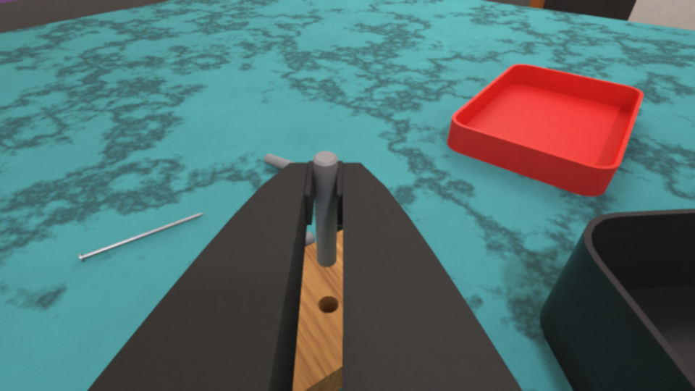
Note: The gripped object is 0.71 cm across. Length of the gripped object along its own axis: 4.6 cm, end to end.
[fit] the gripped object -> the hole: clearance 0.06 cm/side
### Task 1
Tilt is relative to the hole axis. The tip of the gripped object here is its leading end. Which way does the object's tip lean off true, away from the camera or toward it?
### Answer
Away
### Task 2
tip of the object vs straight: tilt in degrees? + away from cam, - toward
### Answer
+2.6°
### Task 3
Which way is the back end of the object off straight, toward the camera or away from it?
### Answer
Toward the camera, by 2.6°.
